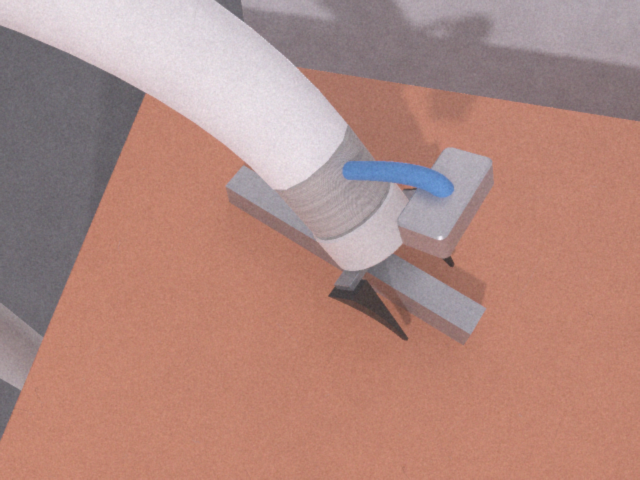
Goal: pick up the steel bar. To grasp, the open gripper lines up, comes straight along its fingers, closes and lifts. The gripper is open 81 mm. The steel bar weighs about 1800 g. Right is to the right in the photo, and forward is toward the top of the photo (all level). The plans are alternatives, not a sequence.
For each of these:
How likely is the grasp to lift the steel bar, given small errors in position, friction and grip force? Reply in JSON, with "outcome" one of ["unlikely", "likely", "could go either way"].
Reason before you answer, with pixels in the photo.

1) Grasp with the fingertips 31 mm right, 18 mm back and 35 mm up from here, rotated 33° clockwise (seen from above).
Open fingertips: [431, 324] and [517, 288]
Their height above the table: 53 mm
Way in: clear.
Between the pads: nothing. They close 29 mm to the side of it.
Answer: {"outcome": "unlikely"}

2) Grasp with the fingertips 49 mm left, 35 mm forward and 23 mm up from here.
Open fingertips: [350, 290] and [398, 221]
Their height above the table: 41 mm
Way in: clear.
Between the pads: nothing. They close 13 mm to the side of it.
Answer: {"outcome": "unlikely"}
